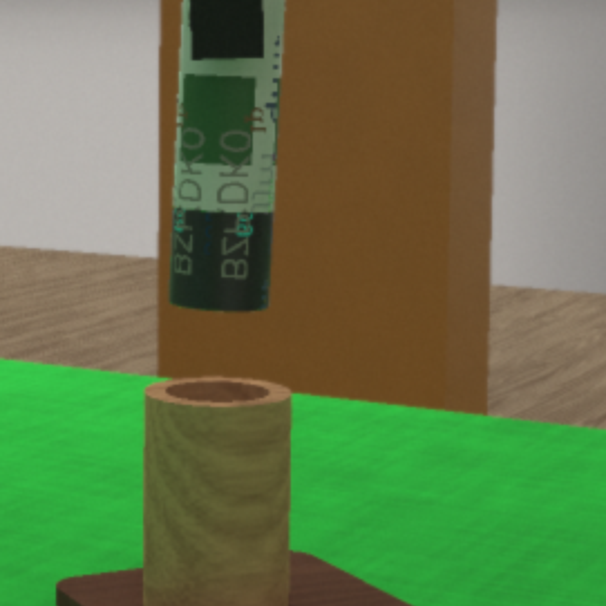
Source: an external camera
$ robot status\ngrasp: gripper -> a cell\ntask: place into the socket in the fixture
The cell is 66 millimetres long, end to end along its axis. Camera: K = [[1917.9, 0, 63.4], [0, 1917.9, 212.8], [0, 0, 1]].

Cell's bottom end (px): (218, 305)
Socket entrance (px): (217, 391)
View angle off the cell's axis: 82.6 degrees
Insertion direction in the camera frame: [0.00, 0.99, 0.11]
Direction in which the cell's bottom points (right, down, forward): [-0.04, 1.00, 0.08]
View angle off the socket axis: 78.5 degrees
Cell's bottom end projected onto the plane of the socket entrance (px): (217, 384)

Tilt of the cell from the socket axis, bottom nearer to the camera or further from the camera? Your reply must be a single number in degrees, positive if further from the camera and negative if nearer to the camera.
-1.6

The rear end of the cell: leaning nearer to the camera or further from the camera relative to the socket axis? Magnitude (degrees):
1.6 degrees further

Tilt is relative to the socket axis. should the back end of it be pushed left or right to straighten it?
left

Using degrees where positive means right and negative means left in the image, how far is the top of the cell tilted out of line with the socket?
2.3°
